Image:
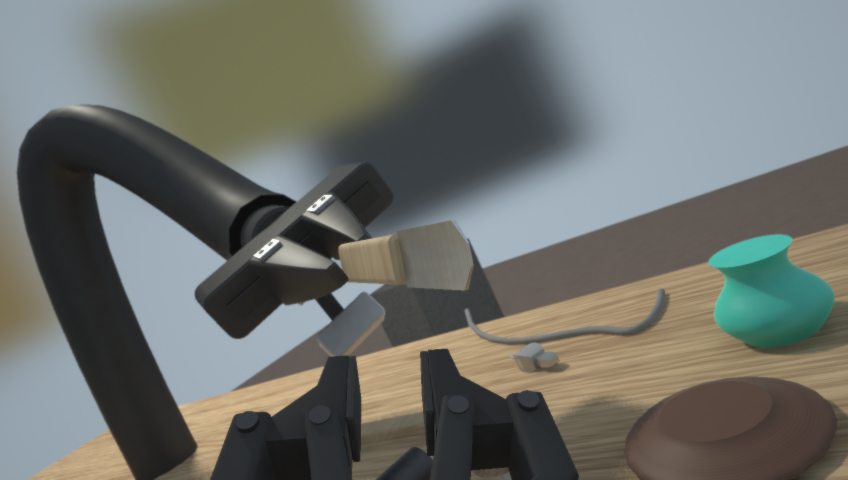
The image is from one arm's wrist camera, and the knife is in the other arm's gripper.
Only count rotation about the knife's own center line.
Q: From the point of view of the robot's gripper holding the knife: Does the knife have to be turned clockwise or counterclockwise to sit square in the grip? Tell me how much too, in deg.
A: 30.7° clockwise
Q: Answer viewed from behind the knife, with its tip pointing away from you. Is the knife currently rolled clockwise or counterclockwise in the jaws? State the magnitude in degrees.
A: 30.7° counterclockwise
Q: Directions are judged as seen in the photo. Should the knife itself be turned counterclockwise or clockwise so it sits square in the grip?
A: Counterclockwise
